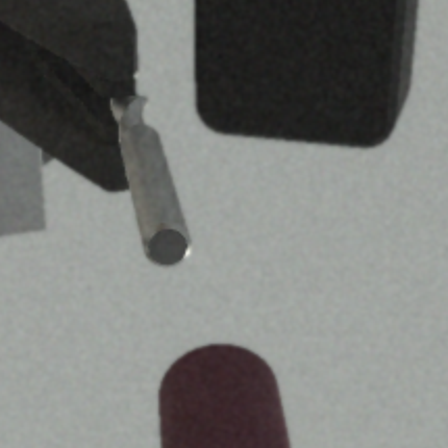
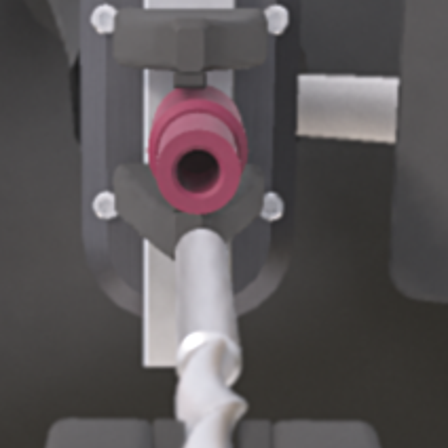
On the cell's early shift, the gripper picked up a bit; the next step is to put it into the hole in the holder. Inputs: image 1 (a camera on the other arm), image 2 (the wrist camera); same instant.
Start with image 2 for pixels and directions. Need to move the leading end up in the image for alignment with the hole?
Yes
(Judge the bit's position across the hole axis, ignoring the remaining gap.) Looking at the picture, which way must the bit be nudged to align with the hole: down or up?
Up
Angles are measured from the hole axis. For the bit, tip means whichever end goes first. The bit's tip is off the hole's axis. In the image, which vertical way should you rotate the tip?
Down
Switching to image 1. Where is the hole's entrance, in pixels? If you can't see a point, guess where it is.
(218, 397)
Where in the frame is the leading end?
(167, 247)
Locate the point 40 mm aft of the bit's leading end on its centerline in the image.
(130, 104)
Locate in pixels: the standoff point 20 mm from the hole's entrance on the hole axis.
(204, 282)
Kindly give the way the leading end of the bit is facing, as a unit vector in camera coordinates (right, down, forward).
[0.15, 0.59, -0.80]
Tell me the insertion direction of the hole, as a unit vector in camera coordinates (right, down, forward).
[0.07, 0.58, -0.81]
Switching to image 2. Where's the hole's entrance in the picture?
(198, 172)
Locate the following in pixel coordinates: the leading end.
(201, 252)
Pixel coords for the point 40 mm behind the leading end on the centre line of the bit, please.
(213, 442)
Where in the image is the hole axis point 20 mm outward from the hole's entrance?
(199, 204)
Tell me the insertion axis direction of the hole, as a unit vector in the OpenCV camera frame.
[0.02, -0.32, 0.95]
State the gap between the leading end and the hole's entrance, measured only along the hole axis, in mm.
27.4 mm
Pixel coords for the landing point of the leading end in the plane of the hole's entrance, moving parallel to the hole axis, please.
(199, 199)
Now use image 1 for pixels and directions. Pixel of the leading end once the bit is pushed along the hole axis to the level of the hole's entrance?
(179, 396)
